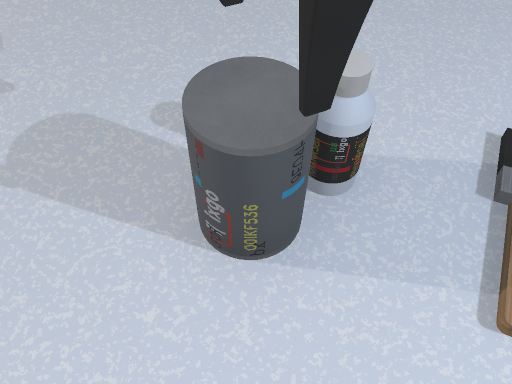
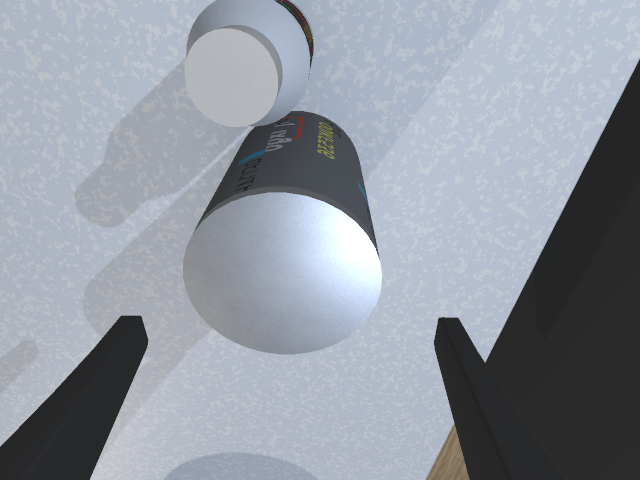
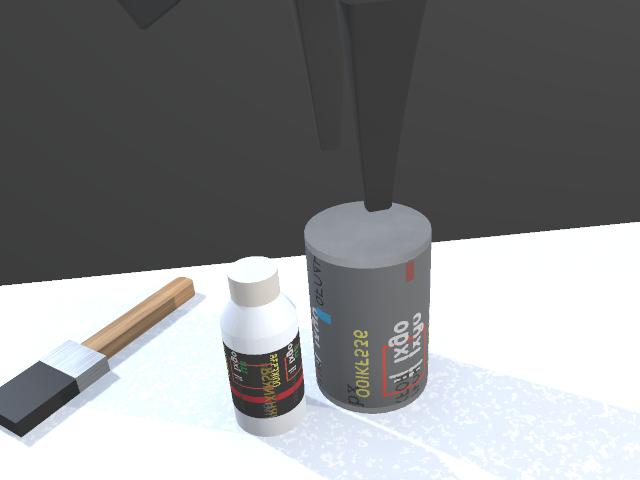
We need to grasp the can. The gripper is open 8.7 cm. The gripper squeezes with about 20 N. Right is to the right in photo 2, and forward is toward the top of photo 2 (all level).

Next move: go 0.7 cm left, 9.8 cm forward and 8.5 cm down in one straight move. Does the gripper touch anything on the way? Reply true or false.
false
